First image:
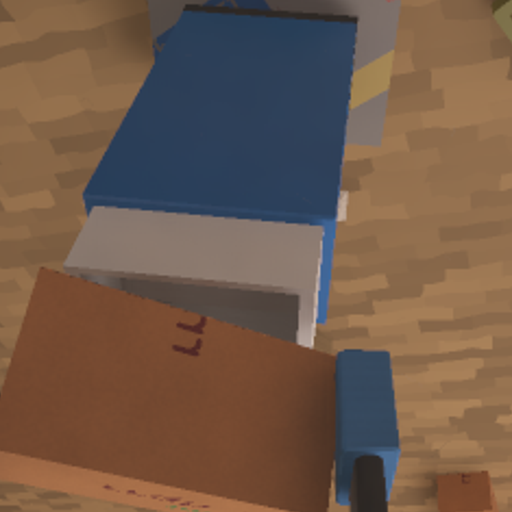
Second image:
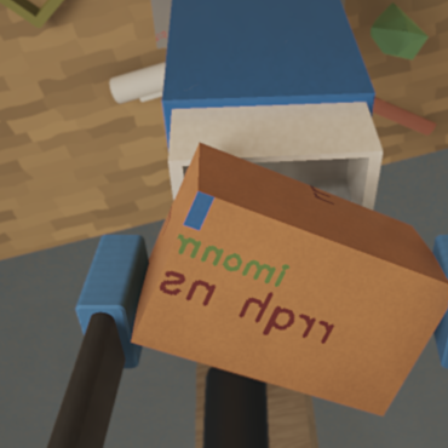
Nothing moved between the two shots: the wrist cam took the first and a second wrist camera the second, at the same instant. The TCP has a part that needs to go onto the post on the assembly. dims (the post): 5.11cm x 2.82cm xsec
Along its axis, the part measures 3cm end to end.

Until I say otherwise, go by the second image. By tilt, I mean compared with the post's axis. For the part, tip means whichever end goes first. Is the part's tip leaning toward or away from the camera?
It's leaning away from the camera.
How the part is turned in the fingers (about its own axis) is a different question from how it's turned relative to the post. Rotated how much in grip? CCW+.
-25°
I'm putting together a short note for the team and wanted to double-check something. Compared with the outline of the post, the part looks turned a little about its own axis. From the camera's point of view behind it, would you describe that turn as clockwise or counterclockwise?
Clockwise
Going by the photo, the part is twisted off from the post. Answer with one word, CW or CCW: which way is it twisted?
CW
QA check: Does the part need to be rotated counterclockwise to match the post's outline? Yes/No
Yes
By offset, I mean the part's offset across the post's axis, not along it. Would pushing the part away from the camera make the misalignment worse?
Yes
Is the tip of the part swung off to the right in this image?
No.
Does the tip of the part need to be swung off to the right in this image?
Yes.
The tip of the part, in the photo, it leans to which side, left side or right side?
left
